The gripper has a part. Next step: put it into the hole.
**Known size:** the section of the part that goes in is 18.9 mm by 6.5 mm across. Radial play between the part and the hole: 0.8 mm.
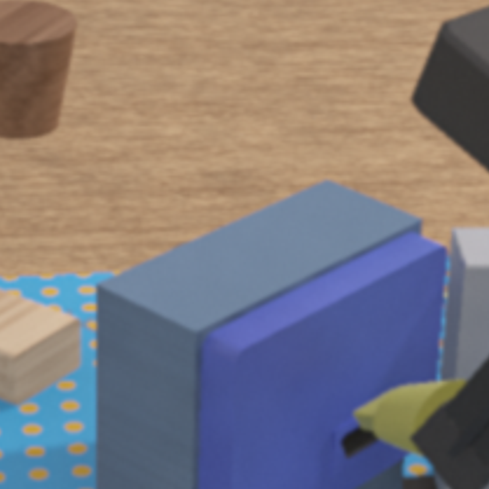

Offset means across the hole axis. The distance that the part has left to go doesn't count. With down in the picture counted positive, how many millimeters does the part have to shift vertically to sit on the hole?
7.9 mm
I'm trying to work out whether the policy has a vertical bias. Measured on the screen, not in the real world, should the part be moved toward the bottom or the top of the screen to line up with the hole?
Bottom
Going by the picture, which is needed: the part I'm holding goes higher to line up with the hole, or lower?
lower
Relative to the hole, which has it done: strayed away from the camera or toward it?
toward
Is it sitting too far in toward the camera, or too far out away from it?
Too far in toward the camera
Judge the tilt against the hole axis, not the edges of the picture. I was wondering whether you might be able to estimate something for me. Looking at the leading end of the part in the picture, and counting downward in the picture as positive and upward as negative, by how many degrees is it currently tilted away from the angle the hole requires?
+13.6°
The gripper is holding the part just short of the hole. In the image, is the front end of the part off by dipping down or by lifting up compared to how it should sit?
down
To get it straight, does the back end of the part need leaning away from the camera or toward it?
Away from the camera
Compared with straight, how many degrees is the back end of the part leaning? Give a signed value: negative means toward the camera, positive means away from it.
-11.1°
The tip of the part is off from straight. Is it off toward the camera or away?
away
